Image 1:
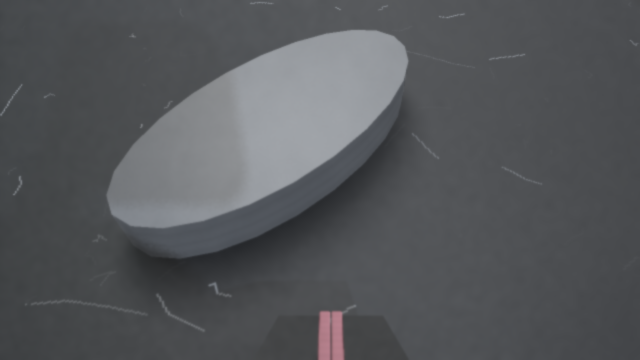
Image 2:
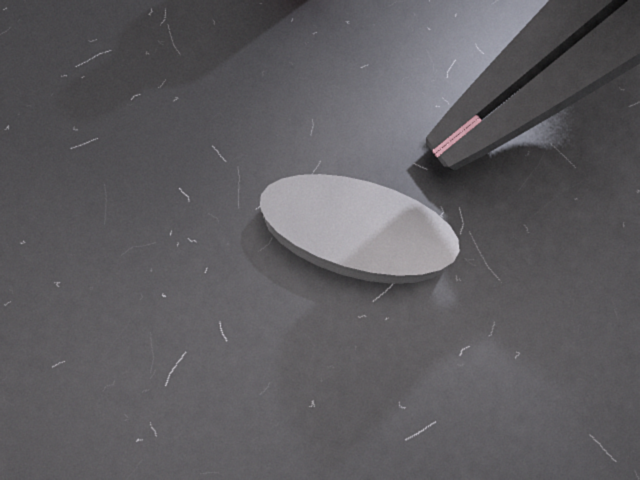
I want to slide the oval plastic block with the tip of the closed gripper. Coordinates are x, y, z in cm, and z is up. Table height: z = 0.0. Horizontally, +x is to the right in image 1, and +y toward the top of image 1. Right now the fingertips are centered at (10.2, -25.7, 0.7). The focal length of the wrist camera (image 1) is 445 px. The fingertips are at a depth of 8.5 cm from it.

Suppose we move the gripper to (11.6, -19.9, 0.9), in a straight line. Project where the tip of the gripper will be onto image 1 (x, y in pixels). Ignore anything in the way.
(379, 112)

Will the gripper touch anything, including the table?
Yes
